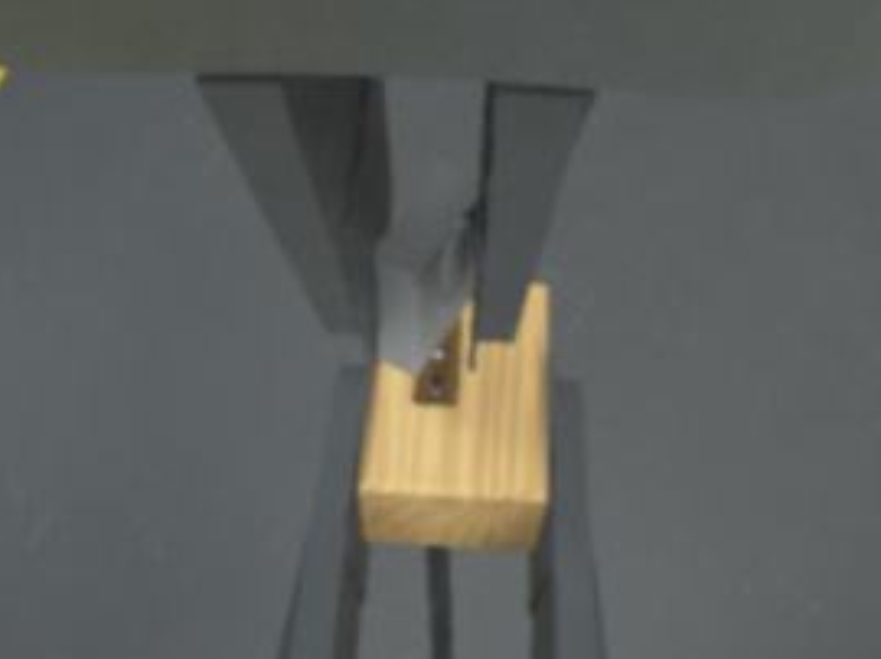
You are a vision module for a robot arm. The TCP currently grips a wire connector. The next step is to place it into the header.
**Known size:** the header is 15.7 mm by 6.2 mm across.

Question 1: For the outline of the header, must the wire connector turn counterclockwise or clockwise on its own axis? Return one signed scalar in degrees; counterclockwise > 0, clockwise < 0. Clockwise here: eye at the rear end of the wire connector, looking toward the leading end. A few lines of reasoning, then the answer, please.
Across its leading end, its midline runs from [407, 320] to [445, 337]
Matched to the header, that would run from [405, 327] to [447, 330]
So it's rolled about 25° clockwise
=> 25
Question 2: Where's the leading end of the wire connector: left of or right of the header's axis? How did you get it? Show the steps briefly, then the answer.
Leading end at [426, 328], header at [438, 357]
Gap along the axis ≈ 6.1 mm
Pushed straight in, it lands at [426, 356]
Its miss has a component of 12.2 px left
Scale that way ≈ 7.48 px/mm
Offset = 12.2 / 7.48 = 1.6 mm
=> Left
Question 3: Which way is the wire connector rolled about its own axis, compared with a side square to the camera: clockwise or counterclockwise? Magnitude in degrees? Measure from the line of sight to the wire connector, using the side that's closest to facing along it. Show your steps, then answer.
Across its leading end, its midline runs from [407, 320] to [445, 337]
Square to the camera, that would run from [405, 328] to [447, 329]
So it's rolled about 28° clockwise
=> Clockwise, 28°
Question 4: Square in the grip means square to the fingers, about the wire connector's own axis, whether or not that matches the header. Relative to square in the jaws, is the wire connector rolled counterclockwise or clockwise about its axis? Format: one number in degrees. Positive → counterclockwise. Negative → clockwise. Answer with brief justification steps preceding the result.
Across its leading end, its midline runs from [407, 320] to [445, 337]
Square in the fingers, that would run from [405, 327] to [447, 330]
So it's rolled about 25° clockwise
=> -25
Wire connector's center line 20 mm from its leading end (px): [430, 220]
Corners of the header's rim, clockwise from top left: [419, 310], [464, 312], [458, 407], [410, 404]
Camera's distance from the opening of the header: 12.2 cm
